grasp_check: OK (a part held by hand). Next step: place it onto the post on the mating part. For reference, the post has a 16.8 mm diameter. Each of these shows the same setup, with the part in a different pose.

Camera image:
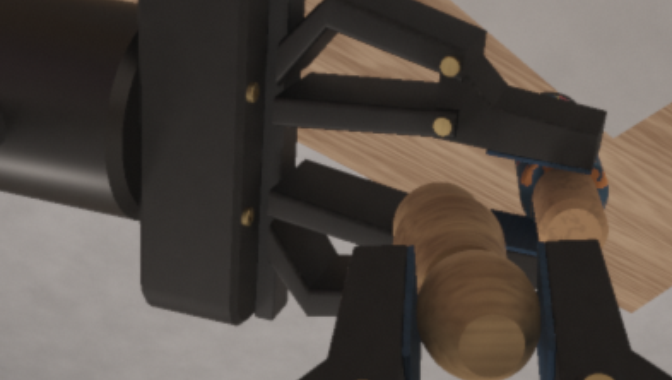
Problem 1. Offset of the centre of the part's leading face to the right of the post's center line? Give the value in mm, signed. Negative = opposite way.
-31.5
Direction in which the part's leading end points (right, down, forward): [-0.12, -0.24, 0.96]

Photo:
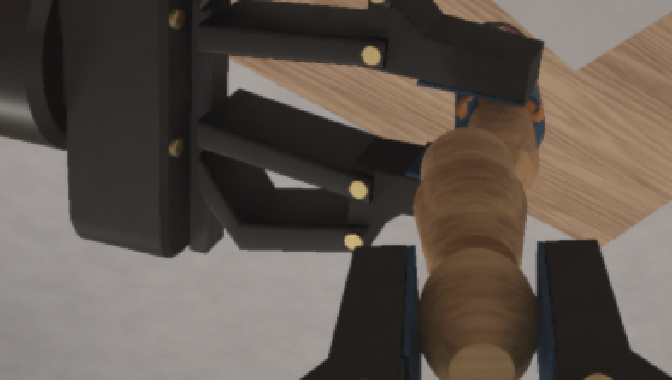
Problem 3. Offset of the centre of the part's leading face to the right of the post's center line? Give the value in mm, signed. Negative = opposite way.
-8.4
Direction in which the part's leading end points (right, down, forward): [-0.02, -0.43, 0.90]

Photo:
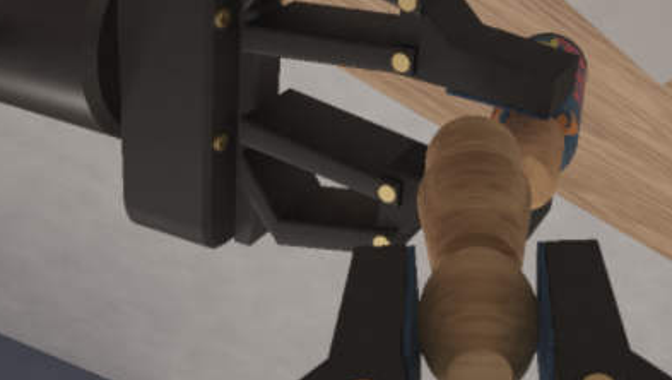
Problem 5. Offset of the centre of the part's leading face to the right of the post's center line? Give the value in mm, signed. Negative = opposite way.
-12.1
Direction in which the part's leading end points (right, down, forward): [-0.01, -0.47, 0.88]

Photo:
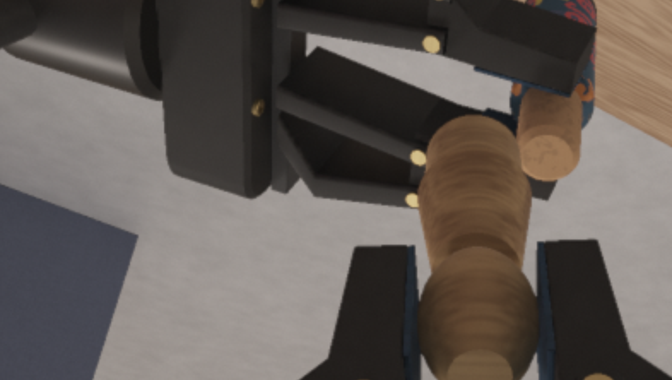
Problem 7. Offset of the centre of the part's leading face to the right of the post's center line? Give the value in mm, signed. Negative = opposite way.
-17.6
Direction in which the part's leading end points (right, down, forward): [-0.01, -0.47, 0.88]

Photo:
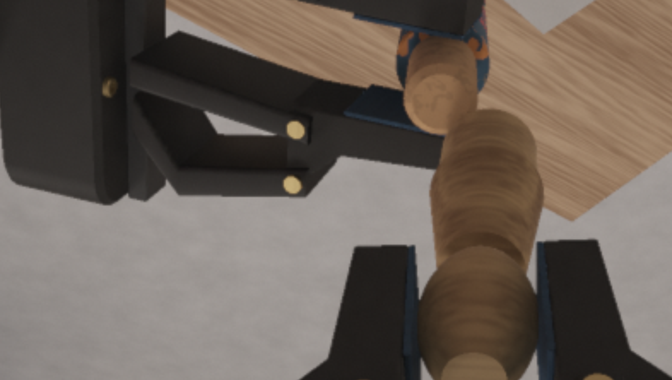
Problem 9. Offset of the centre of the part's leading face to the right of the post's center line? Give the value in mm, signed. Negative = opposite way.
10.9
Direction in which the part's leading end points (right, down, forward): [0.04, -0.49, 0.87]

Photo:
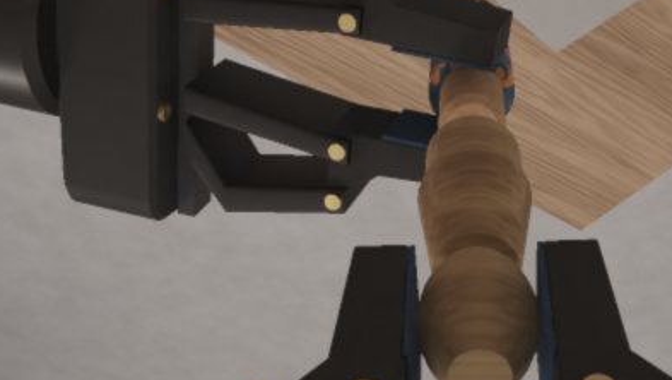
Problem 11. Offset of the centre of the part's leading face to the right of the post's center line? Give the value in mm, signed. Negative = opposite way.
0.0
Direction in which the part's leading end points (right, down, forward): [-0.01, -0.47, 0.88]

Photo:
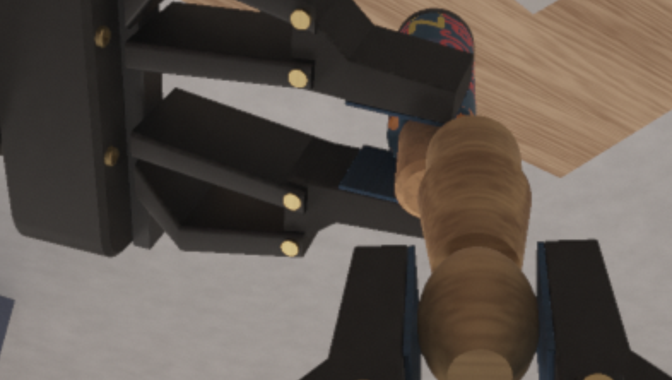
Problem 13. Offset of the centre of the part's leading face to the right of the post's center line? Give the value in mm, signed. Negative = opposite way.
10.1
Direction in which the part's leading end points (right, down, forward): [-0.01, -0.47, 0.88]
